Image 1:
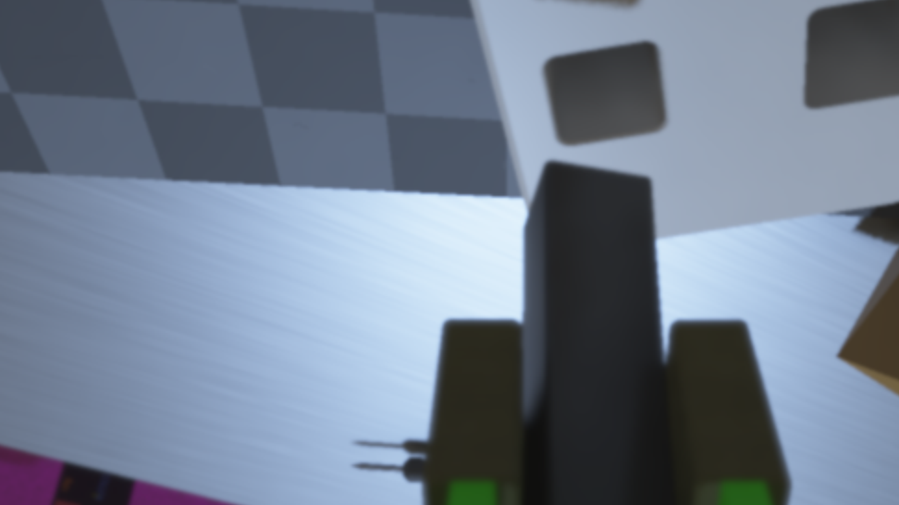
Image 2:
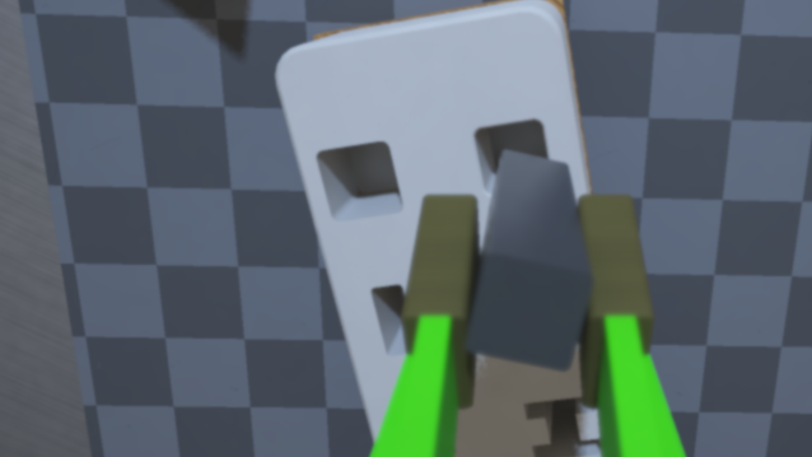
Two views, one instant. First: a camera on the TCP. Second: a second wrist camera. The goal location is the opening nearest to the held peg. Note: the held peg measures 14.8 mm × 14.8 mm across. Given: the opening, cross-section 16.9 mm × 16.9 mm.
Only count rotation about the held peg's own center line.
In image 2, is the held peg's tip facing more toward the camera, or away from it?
Away

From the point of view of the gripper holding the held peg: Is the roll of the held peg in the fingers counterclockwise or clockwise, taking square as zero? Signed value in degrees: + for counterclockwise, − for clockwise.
-12.9
